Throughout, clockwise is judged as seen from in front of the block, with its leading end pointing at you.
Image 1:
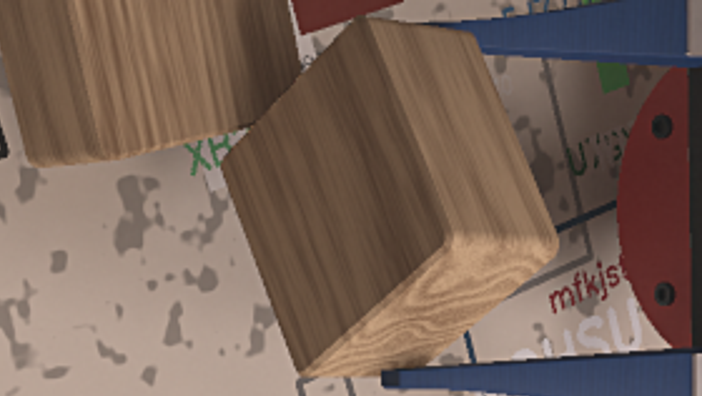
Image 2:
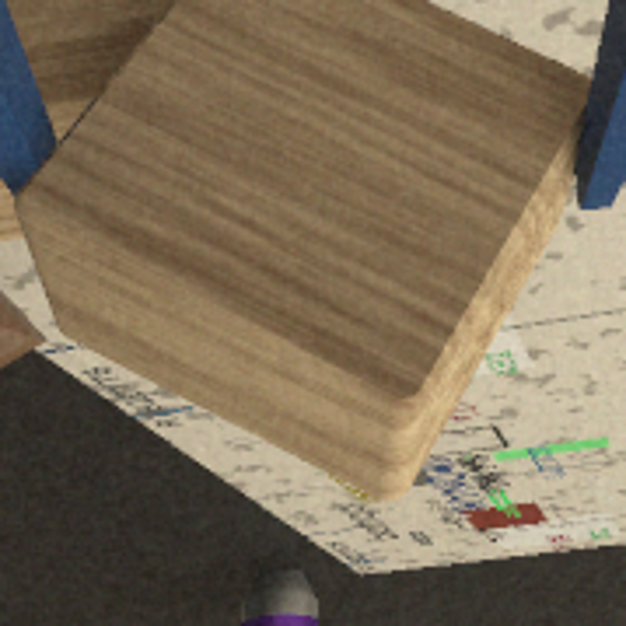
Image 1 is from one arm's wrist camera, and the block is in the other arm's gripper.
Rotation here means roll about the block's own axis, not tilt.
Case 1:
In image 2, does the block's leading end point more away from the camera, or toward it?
Away
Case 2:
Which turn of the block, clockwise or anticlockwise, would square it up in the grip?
Clockwise
